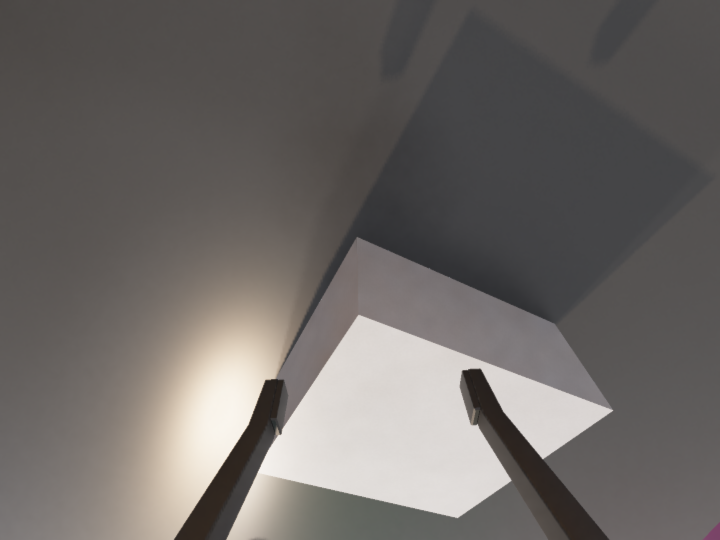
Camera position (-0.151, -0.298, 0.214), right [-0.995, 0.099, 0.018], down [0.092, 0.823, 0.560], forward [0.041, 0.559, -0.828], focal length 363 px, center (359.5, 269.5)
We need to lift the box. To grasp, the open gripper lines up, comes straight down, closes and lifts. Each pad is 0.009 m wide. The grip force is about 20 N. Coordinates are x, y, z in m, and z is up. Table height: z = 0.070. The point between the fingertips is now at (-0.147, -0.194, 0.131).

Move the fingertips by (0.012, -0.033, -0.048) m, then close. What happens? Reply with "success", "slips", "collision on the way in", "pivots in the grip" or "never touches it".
never touches it
